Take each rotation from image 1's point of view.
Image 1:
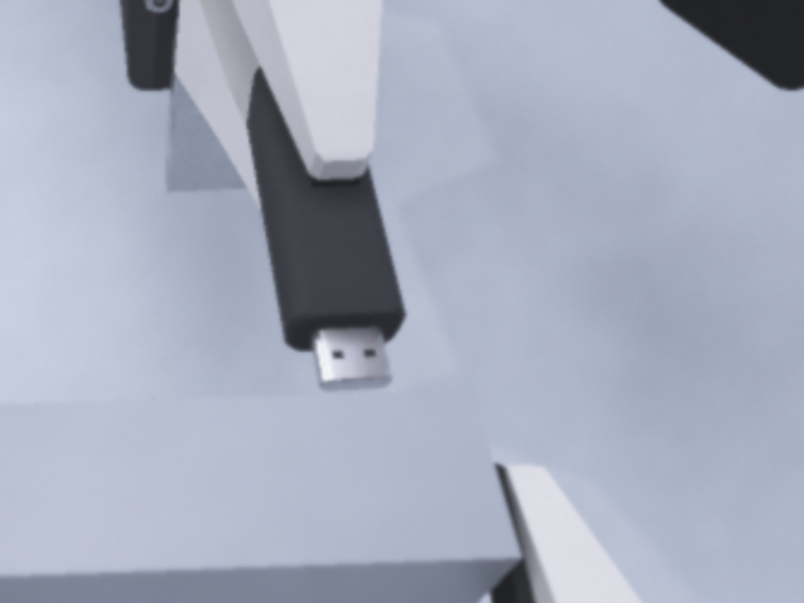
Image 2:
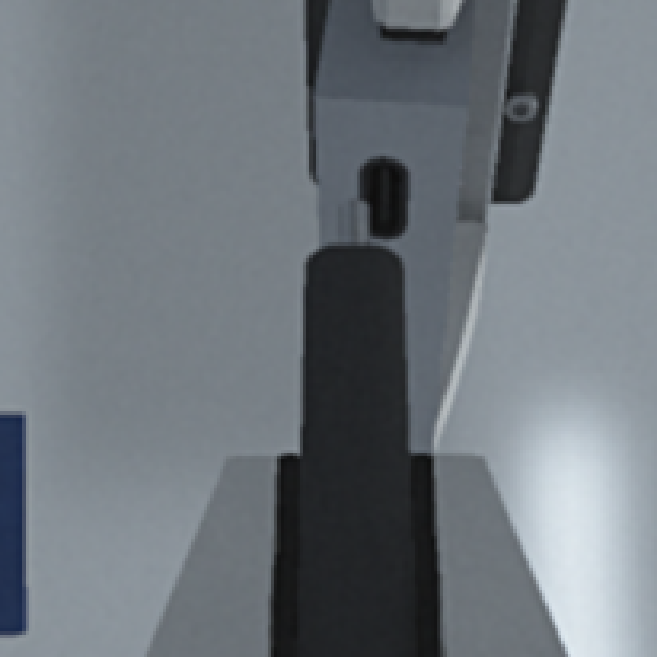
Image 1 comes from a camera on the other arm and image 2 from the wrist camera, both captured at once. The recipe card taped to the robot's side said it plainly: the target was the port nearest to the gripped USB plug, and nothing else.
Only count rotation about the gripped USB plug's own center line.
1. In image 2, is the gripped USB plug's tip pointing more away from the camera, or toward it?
Away
